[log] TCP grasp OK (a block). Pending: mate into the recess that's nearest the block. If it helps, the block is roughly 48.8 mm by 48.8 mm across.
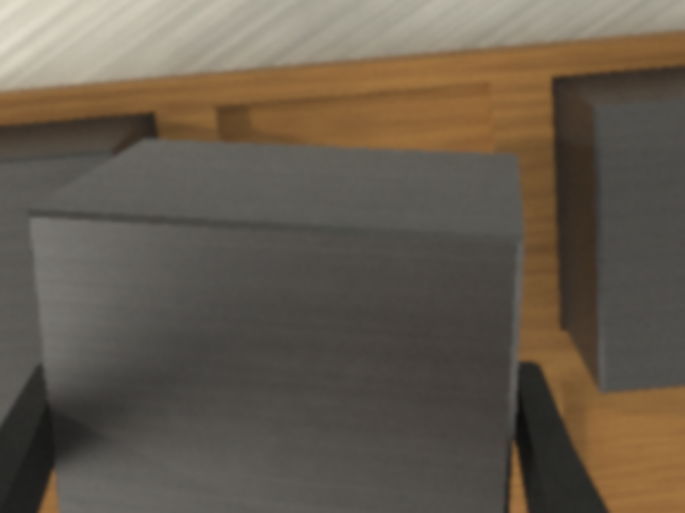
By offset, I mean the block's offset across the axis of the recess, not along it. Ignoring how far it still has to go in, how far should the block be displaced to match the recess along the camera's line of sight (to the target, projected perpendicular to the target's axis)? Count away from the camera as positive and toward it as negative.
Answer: +2.0 mm

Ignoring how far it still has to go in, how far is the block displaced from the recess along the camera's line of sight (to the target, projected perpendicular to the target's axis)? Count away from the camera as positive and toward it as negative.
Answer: -2.0 mm

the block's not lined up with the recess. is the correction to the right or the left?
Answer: to the right

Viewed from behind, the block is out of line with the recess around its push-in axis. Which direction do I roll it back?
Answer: Counterclockwise

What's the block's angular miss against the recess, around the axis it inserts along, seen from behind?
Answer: 5 degrees clockwise

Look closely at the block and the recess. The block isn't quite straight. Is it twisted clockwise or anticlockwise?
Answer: clockwise

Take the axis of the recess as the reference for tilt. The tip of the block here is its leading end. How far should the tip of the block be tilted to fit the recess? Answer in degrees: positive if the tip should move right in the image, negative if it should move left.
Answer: -9°
